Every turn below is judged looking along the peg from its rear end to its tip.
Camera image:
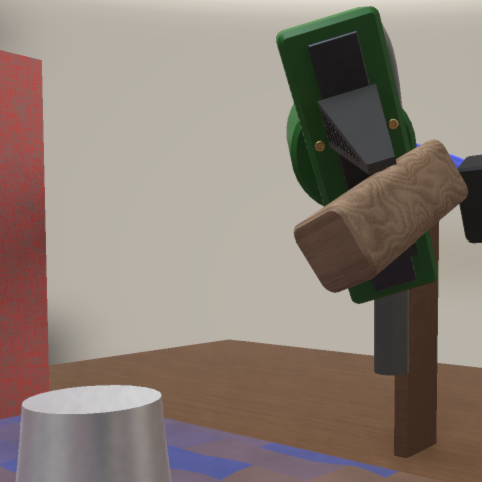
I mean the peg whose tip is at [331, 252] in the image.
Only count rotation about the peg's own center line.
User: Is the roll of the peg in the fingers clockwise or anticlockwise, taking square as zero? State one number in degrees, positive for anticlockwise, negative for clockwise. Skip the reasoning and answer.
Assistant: -20

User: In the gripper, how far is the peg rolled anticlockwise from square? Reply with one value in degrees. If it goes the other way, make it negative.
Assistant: -20
